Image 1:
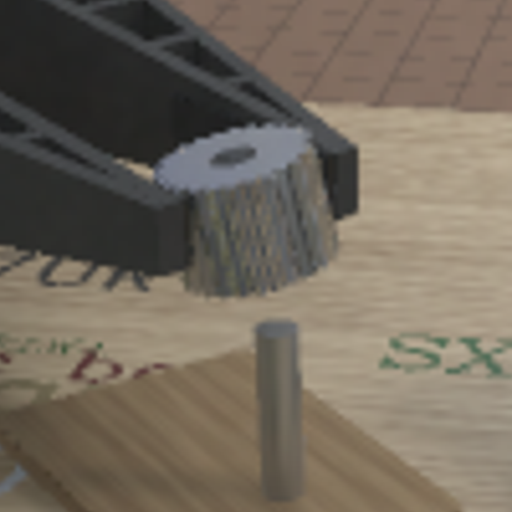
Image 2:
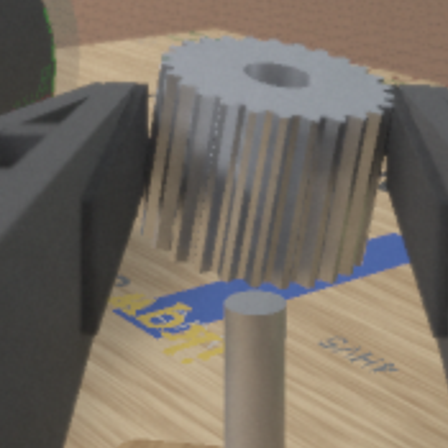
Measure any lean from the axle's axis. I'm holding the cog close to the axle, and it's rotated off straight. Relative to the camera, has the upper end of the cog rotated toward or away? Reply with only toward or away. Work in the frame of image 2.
toward
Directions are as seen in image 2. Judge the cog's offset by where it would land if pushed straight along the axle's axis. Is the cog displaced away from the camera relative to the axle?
No
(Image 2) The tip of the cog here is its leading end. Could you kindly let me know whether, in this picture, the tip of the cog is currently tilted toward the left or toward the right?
The tip is tilted toward the left.
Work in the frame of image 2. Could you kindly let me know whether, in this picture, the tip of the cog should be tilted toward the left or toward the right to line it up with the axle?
The tip should be tilted toward the right.
